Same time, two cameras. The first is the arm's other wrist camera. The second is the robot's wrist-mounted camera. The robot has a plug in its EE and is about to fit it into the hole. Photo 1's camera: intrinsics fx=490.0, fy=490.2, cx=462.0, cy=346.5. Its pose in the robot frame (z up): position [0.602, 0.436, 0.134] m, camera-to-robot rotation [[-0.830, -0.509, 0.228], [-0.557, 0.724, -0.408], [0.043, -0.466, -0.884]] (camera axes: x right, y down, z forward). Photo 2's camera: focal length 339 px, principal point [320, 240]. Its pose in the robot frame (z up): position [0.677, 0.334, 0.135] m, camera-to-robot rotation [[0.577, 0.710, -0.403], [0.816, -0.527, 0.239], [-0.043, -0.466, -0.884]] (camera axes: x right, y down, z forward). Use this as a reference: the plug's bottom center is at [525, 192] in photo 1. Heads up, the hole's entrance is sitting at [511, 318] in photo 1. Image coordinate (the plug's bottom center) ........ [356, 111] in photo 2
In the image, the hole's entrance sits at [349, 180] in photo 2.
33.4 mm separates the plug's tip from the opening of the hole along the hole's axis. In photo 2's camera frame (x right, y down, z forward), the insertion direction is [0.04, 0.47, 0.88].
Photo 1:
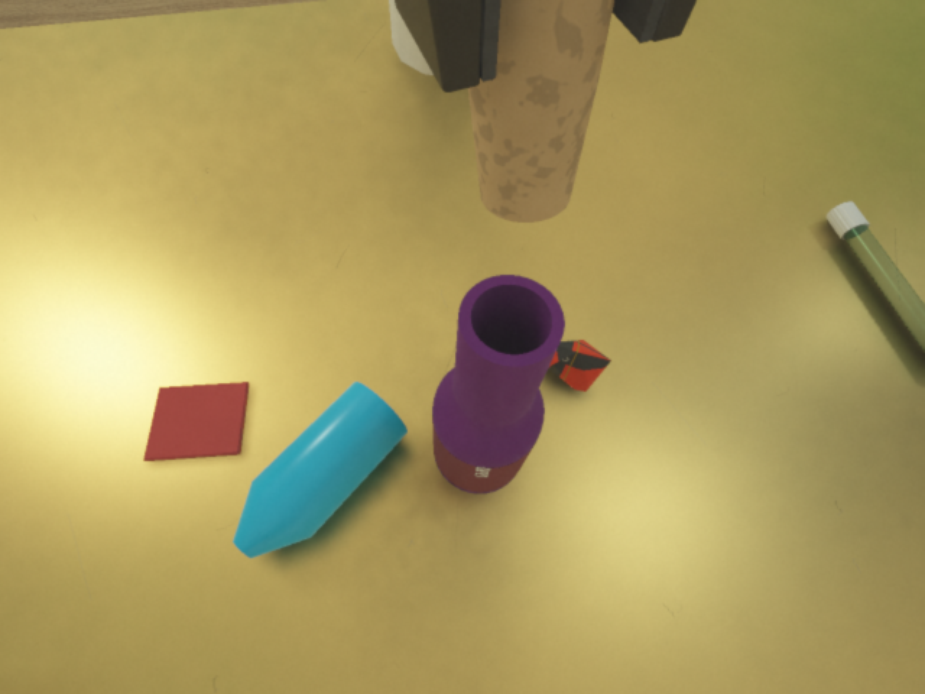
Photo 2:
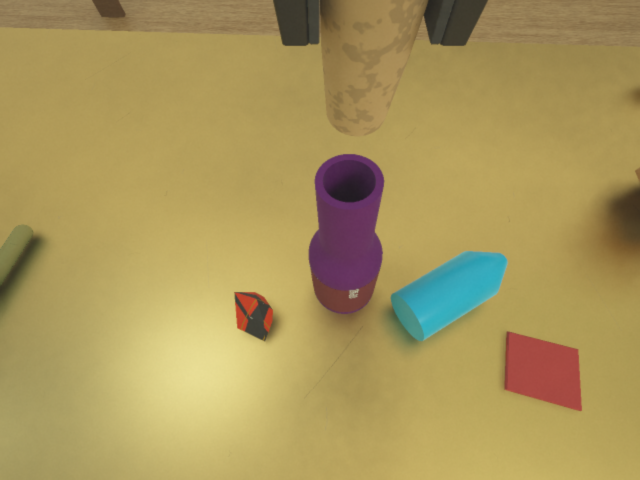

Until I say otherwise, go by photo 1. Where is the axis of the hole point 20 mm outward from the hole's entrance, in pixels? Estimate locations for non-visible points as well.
[525, 262]
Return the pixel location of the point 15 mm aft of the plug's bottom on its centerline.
[530, 103]
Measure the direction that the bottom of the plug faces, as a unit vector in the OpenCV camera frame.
[0.05, 0.58, 0.81]
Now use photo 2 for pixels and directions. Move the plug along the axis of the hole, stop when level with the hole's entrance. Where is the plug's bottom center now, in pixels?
[351, 190]
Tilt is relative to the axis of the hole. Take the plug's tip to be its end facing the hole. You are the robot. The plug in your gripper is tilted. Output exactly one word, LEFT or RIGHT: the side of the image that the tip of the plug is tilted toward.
LEFT
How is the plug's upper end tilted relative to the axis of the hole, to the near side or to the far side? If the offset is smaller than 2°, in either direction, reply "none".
Near side
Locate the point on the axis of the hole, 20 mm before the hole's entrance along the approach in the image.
[351, 137]
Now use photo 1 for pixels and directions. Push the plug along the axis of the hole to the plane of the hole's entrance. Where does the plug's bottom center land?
[502, 303]
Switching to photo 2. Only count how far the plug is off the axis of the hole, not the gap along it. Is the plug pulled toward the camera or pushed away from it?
pulled
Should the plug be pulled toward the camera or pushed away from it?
pushed
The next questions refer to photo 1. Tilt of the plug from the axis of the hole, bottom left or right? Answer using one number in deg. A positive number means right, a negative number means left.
7
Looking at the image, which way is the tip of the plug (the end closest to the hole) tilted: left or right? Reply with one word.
right
